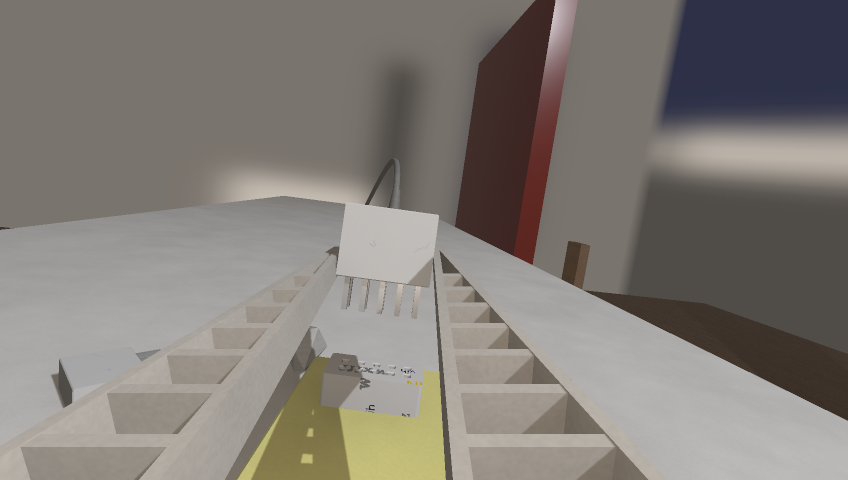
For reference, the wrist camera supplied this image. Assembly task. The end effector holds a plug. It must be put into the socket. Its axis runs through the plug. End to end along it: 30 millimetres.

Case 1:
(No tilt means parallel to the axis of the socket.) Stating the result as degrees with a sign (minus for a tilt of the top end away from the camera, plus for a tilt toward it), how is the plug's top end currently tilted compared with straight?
-7°
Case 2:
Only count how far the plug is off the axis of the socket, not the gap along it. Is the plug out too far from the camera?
No
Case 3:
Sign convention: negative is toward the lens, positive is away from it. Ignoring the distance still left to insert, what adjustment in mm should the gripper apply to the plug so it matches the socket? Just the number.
8
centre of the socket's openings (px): (375,368)
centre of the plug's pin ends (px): (379,312)
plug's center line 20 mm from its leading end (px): (388,244)
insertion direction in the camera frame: [-0.14, 0.98, 0.12]
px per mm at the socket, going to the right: 3.1
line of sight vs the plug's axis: 80 degrees
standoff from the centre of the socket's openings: 21 mm
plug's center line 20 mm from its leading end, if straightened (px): (388,245)
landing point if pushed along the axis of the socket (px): (370,380)
